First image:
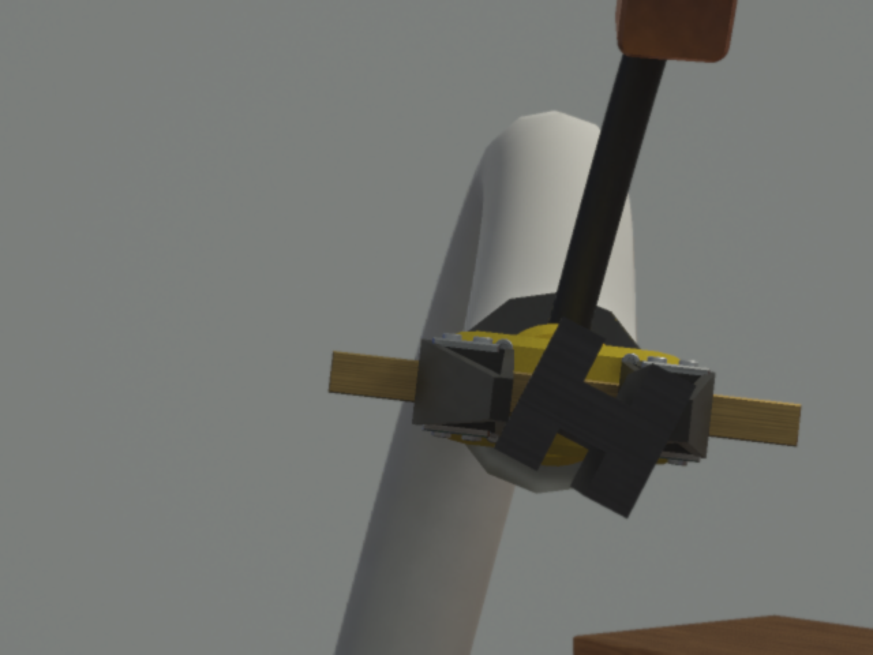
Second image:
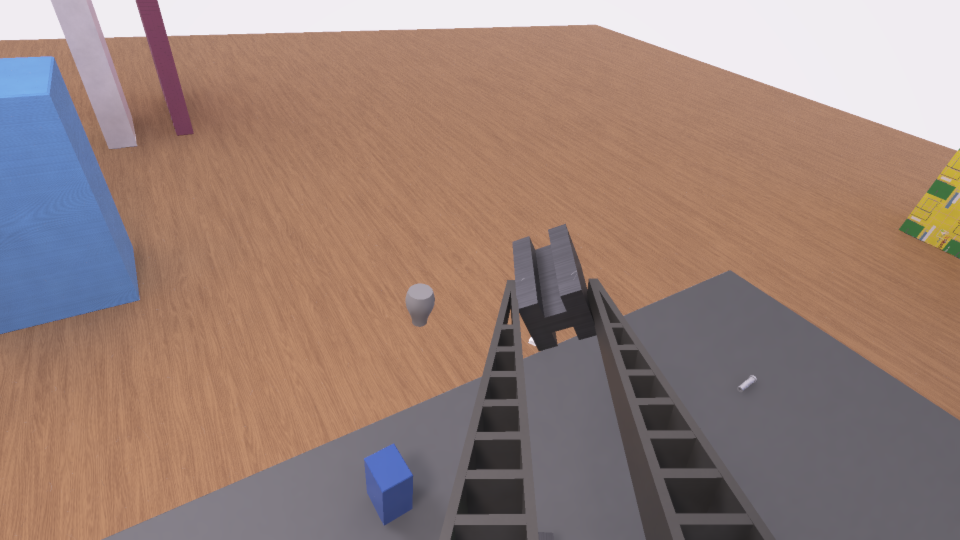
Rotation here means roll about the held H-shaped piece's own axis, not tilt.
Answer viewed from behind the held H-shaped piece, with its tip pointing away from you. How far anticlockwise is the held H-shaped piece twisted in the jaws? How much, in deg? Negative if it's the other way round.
+21

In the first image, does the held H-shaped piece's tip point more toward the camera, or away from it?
toward

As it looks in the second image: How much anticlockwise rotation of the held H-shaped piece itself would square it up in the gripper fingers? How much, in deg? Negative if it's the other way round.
-21

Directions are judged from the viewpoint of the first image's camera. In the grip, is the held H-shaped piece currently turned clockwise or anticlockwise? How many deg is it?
21 deg clockwise
